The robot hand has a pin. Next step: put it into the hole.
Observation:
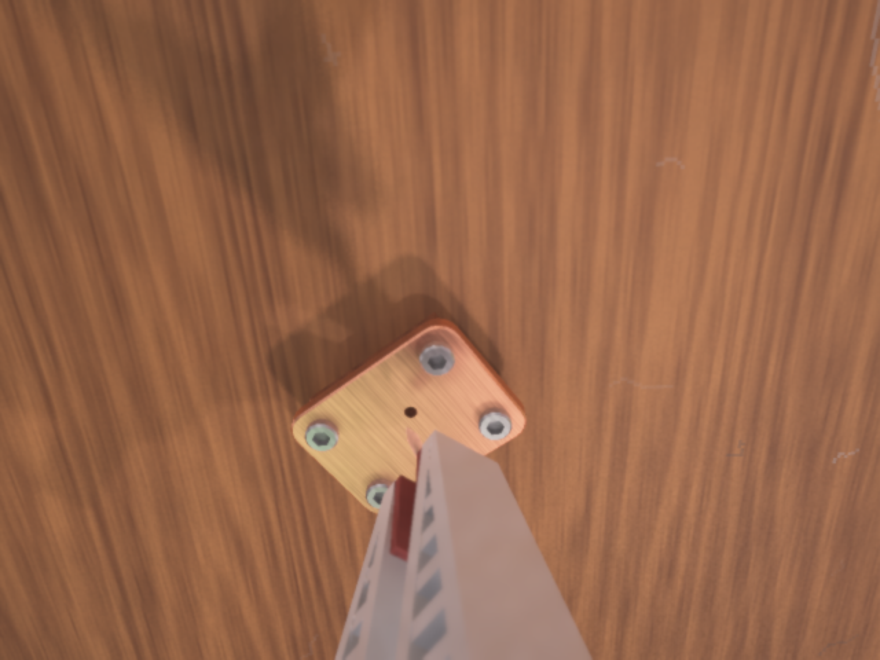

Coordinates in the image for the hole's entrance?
(410, 412)
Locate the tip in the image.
(407, 427)
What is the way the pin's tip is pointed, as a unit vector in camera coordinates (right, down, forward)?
[-0.33, -0.45, 0.83]
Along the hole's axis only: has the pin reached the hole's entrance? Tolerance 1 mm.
no
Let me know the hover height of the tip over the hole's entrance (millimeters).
6.1 mm
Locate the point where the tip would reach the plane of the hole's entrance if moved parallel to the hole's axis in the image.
(408, 408)
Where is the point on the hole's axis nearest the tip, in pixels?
(409, 431)
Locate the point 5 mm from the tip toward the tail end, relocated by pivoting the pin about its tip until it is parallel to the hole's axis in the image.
(406, 444)
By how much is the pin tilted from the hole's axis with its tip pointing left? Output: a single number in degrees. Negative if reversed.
19
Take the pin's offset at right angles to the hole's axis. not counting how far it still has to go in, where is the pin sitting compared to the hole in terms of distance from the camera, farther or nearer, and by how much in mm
nearer, 0.8 mm
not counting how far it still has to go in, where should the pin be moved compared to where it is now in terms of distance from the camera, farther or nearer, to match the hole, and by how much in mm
farther, 0.8 mm
